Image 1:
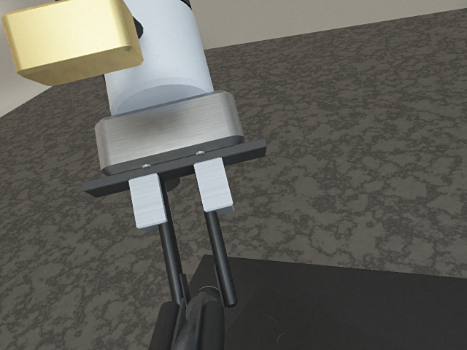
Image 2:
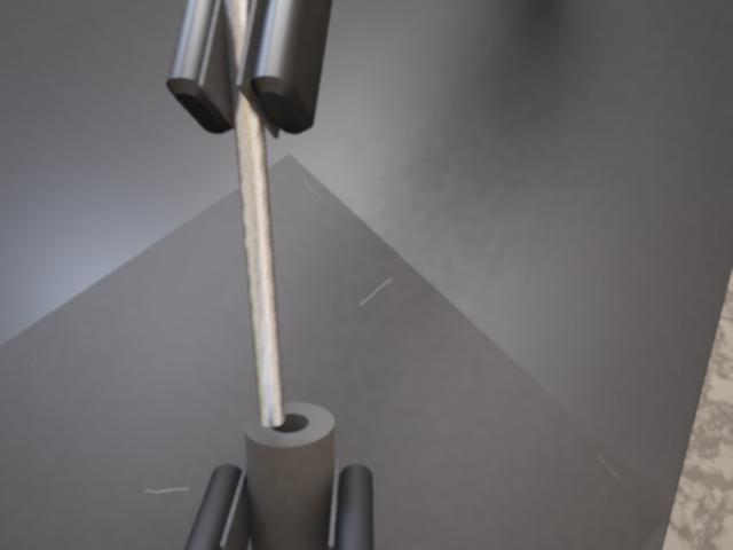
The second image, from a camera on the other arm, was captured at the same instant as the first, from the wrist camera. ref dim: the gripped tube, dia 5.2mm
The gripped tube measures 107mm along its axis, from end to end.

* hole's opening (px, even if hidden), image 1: (203, 313)
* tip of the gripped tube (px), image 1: (202, 296)
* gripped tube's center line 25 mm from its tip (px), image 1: (199, 306)
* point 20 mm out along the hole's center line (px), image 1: (199, 322)
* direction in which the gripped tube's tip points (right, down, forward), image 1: [-0.02, 0.16, 0.99]
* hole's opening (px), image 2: (289, 423)
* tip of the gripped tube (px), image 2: (272, 420)
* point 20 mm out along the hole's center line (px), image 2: (286, 335)
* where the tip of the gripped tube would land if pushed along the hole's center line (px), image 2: (273, 445)
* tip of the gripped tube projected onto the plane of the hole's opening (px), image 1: (203, 295)
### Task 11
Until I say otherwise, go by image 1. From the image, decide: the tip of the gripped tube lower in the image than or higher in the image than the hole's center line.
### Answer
higher
